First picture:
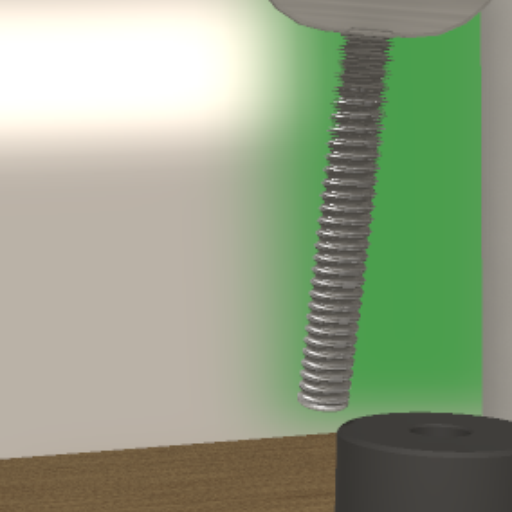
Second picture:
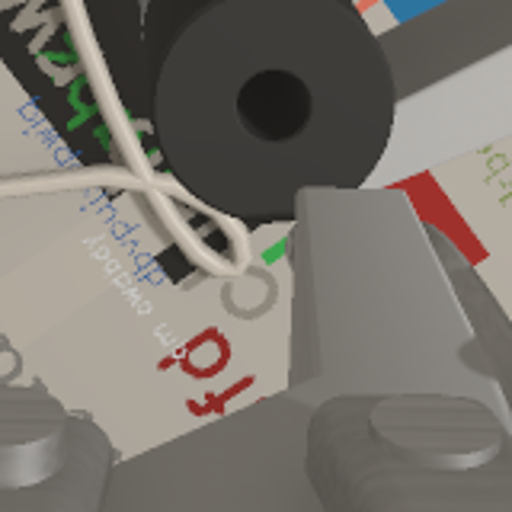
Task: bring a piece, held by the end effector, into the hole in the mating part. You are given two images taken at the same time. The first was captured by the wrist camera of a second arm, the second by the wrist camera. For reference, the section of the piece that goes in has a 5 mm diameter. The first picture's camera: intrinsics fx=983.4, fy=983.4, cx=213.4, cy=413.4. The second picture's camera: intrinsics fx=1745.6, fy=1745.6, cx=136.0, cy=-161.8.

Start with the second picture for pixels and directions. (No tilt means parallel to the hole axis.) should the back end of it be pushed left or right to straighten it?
left

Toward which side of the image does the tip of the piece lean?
Left

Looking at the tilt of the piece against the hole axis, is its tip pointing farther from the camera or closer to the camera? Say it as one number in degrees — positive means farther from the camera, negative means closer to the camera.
6

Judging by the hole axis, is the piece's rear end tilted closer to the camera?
yes

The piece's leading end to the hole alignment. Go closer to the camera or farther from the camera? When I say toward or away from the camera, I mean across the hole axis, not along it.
closer

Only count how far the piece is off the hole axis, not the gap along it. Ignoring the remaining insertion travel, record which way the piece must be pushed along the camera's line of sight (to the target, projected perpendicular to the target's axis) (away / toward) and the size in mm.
Toward, 11 mm
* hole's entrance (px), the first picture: (440, 430)
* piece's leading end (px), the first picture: (322, 403)
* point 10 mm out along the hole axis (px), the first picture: (445, 321)
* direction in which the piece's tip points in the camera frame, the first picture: [-0.07, 0.93, 0.36]
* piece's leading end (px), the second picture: (314, 246)
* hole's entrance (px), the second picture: (273, 106)
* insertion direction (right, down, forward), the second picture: [-0.02, -0.13, 0.99]
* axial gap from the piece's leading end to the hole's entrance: 2 mm
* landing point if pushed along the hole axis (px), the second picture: (311, 236)
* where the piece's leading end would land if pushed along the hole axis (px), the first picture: (322, 426)
